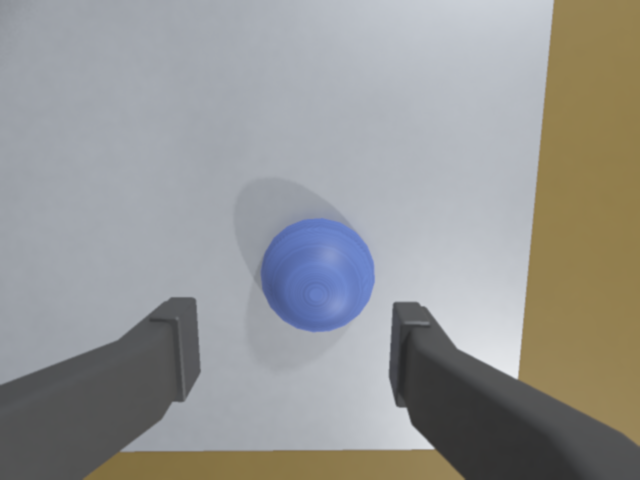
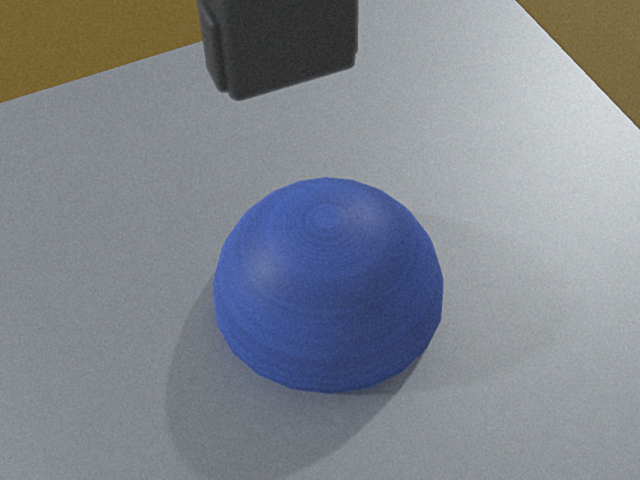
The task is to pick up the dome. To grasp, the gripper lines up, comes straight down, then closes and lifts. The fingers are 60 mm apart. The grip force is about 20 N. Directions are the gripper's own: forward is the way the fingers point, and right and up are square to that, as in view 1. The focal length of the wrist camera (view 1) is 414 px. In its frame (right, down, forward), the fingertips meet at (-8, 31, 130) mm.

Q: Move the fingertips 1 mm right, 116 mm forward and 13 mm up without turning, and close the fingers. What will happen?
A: It slips out as the fingers close.
